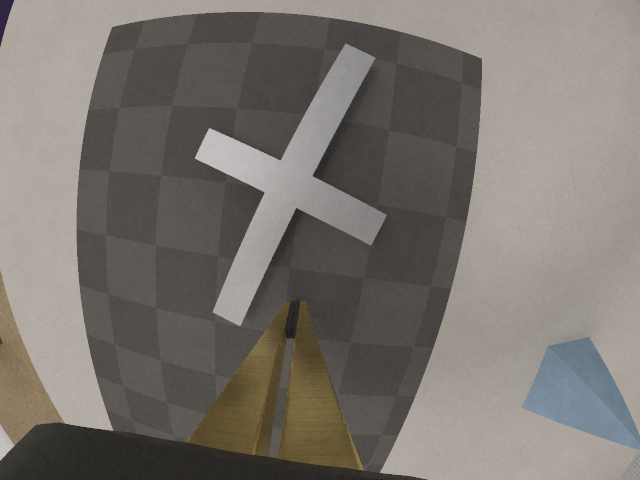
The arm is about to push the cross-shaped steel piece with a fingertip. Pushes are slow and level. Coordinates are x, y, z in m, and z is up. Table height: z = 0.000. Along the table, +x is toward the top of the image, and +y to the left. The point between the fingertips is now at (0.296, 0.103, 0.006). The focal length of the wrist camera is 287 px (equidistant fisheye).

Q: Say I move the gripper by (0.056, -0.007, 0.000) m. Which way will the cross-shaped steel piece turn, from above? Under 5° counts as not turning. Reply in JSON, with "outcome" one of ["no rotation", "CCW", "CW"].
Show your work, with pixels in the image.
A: The push goes from (296, 305) to (310, 186).
In the image, it goes mostly up.
The center of mass is at (289, 184).
The push's line passes right of the center of mass.
Pushing up, right of the center of mass, turns it counterclockwise.
Answer: {"outcome": "CCW"}

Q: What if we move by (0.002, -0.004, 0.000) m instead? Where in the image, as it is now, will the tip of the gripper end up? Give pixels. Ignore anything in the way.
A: (303, 301)
